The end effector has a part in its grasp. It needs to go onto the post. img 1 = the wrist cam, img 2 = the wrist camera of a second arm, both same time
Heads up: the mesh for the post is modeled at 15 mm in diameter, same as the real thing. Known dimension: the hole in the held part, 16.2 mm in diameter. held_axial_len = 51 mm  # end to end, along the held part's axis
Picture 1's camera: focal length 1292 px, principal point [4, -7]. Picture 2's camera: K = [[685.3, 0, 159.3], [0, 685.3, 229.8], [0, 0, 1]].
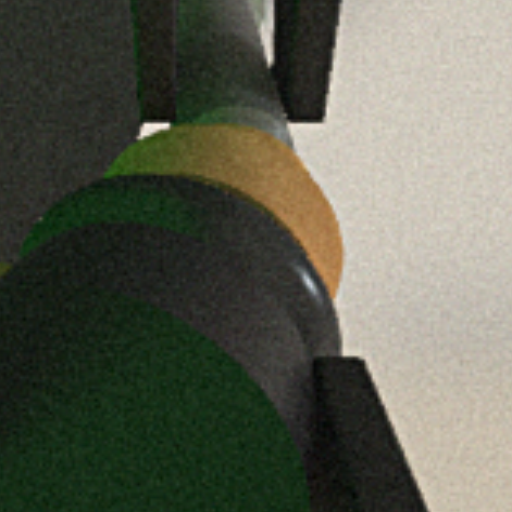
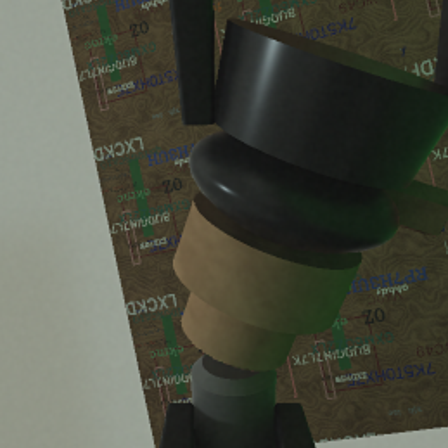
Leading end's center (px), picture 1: [237, 194]
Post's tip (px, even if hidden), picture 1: [236, 167]
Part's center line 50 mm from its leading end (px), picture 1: [102, 458]
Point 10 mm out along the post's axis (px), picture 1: [244, 208]
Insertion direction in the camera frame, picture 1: [0.07, -0.35, 0.93]
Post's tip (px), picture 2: [233, 361]
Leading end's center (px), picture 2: [233, 338]
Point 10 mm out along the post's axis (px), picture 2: [232, 311]
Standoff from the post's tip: 4 mm
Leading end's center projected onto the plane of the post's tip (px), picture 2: [233, 356]
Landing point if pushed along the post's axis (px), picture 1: [234, 180]
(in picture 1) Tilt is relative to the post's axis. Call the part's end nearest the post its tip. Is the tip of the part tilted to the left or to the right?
The tip is tilted to the right.
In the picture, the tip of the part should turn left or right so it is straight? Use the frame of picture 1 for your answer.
left
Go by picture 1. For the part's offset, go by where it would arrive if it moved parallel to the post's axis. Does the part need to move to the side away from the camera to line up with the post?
No
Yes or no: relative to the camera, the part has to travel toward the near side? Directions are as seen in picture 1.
Yes
